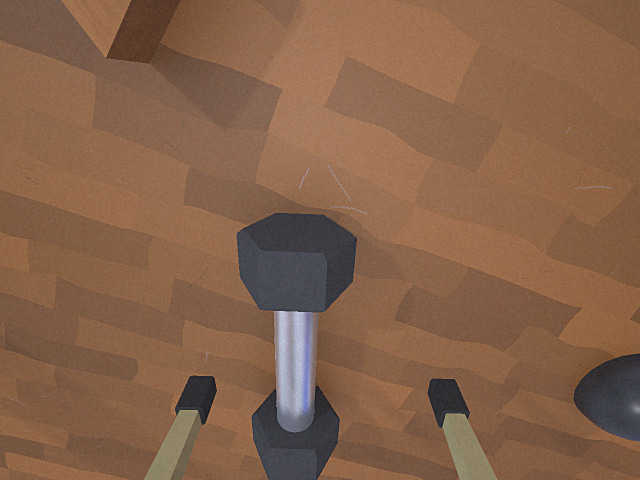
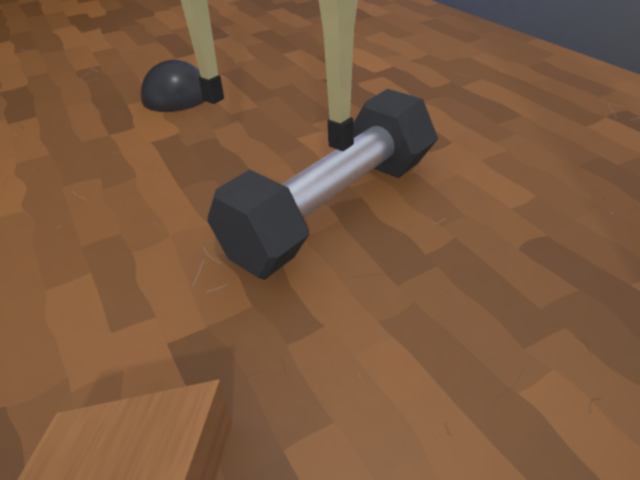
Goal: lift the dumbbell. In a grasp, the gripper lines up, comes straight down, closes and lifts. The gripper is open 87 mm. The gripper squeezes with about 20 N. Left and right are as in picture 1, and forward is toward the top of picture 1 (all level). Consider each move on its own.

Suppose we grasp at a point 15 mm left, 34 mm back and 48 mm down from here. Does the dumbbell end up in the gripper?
Yes

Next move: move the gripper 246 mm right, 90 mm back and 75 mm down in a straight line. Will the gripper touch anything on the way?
Yes
